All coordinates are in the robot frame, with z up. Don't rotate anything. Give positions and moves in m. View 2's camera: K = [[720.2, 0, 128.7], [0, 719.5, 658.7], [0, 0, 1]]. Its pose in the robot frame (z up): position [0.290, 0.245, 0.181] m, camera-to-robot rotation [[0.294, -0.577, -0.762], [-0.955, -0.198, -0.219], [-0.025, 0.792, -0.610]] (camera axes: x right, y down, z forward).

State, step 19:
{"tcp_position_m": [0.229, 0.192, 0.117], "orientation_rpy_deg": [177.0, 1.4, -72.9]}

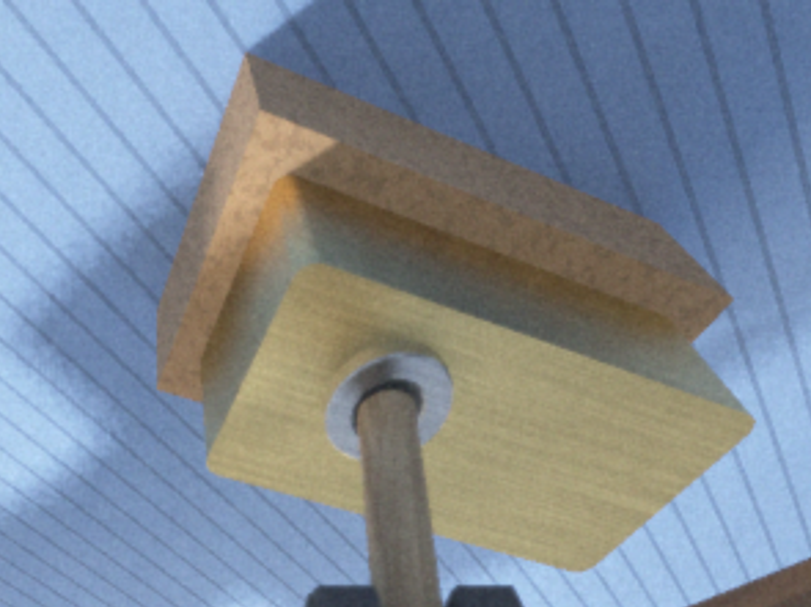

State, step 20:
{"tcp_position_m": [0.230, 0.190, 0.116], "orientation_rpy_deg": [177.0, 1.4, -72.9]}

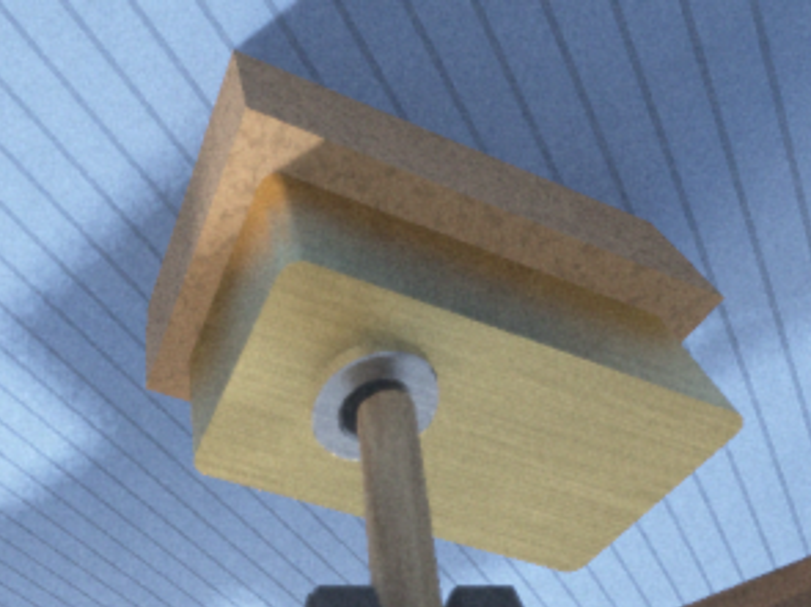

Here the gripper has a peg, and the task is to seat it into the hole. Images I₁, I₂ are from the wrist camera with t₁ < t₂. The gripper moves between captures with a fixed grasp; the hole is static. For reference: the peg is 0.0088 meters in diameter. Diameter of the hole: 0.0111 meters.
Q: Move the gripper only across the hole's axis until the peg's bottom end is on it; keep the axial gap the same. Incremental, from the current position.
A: [-0.003, -0.001, 0.000]
